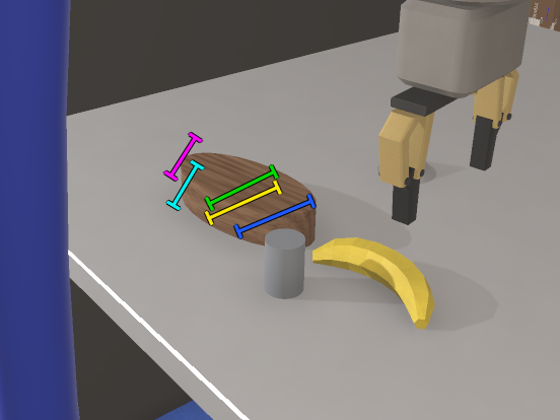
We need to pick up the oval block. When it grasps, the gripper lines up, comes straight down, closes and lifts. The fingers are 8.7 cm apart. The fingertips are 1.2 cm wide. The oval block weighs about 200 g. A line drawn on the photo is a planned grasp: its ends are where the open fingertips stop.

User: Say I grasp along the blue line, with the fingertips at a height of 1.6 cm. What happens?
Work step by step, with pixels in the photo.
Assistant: Open fingertips: (238, 231) and (311, 201)
Way in: clear.
The fingers overlap it by 2.0 cm from their tips.
Width at the pads: 6.5 cm
Once gripped, the pads press on it about 15° from head-on.
Weight: about 200 g
Center of mass: (245, 198), 4.1 cm horizontally from the middle of where it's gripped
The pads can hold that.
Answer: It's held firmly, and lifts cleanly.
